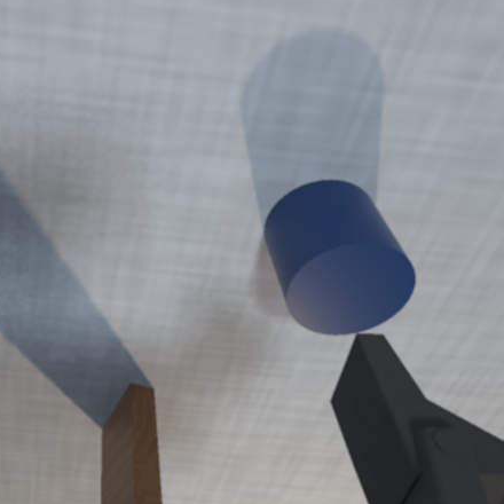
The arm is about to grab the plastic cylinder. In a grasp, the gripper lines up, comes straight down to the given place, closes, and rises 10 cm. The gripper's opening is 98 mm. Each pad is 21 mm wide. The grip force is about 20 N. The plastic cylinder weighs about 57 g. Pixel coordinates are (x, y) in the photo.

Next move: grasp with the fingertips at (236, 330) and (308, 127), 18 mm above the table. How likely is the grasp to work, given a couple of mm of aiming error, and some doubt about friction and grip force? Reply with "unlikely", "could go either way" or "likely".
unlikely
